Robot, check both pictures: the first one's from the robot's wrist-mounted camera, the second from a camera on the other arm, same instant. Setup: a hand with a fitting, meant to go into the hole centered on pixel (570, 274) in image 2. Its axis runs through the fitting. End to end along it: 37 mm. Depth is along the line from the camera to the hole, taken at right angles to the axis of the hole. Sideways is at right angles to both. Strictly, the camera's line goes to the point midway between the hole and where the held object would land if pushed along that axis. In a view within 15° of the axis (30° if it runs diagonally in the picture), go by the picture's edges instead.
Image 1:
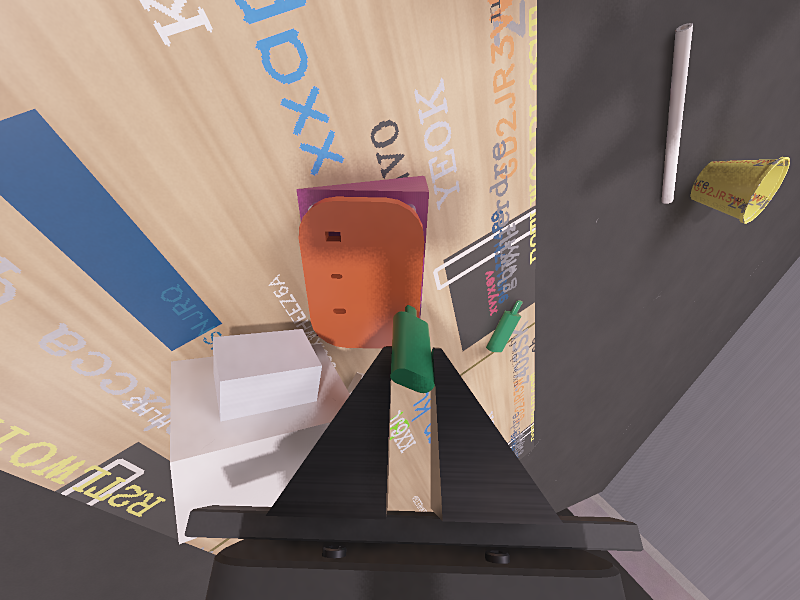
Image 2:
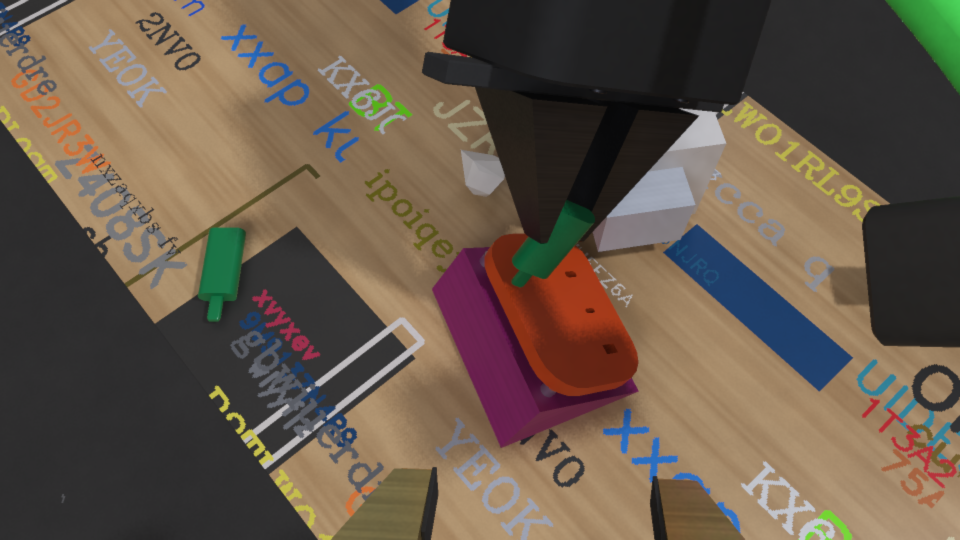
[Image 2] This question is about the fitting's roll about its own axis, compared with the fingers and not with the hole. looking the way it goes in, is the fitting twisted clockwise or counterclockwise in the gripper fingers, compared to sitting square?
clockwise

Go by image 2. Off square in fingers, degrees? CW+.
+29°

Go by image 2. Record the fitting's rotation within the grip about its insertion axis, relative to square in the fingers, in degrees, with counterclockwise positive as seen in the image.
-29°

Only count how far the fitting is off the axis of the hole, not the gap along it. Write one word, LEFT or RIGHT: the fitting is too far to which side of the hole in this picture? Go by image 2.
LEFT

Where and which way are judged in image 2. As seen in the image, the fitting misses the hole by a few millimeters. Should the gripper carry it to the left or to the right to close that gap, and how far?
To the right, 11.4 mm

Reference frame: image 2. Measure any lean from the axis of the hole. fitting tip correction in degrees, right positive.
-2

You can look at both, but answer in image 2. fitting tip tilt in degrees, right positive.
2

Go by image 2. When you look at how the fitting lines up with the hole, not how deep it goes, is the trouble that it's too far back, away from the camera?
No

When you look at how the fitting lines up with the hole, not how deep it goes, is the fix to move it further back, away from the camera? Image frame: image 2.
Yes

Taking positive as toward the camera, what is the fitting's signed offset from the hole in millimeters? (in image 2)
+26.0 mm

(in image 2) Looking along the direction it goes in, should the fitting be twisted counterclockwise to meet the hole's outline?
Yes.

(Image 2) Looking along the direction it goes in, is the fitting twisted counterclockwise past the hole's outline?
No.

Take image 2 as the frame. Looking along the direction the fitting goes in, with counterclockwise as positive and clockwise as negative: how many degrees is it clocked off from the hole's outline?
-29°
